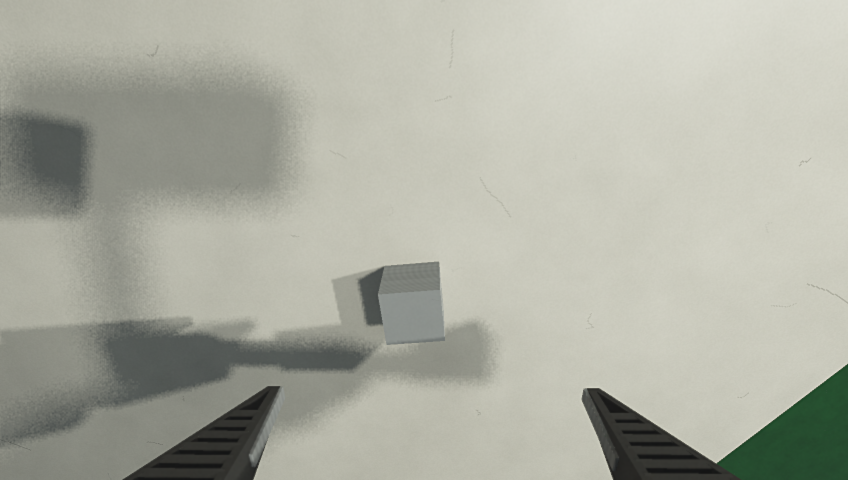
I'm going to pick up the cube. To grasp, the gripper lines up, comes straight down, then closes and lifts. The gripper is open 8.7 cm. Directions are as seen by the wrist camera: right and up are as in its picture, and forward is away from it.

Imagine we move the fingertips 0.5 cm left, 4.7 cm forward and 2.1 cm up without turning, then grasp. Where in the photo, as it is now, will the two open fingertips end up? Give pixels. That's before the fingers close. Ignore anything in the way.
(311, 298) and (525, 298)

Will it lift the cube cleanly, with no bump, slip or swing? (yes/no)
yes

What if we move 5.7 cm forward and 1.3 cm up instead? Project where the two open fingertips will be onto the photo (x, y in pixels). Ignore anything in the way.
(329, 313) and (530, 314)

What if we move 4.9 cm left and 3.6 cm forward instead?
(188, 357) and (416, 358)
